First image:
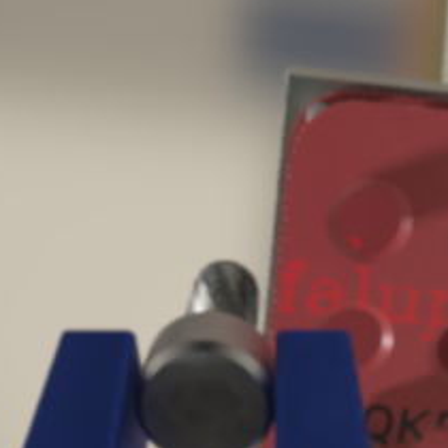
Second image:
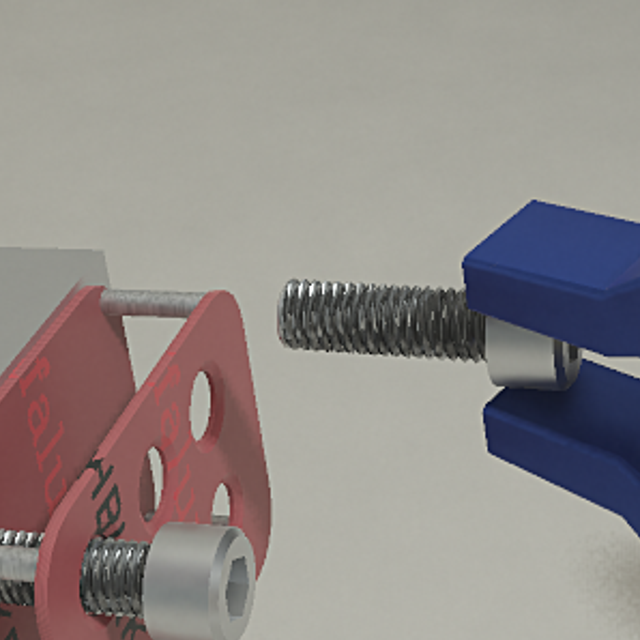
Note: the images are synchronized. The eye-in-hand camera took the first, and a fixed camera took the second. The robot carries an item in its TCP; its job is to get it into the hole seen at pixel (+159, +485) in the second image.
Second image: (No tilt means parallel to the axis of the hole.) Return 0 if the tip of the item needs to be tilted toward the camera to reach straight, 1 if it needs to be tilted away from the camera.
0

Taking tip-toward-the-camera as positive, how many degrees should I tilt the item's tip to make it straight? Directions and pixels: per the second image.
2 degrees

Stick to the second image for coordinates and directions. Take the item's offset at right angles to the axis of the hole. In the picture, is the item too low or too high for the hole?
It's too high in the picture.

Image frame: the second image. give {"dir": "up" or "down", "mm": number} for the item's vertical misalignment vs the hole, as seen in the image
{"dir": "up", "mm": 30}
